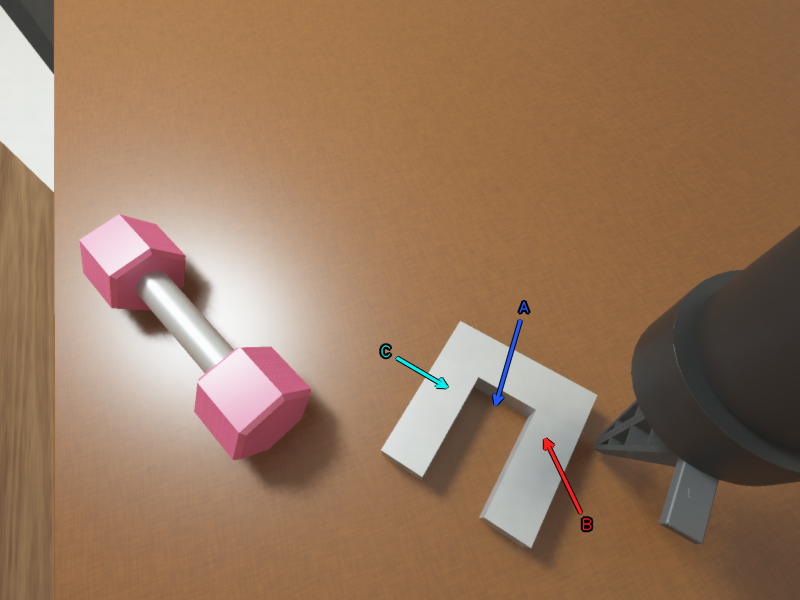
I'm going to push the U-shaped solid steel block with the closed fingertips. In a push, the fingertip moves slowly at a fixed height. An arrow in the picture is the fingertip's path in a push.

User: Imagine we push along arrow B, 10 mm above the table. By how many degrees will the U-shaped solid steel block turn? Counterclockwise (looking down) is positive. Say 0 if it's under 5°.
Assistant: 8
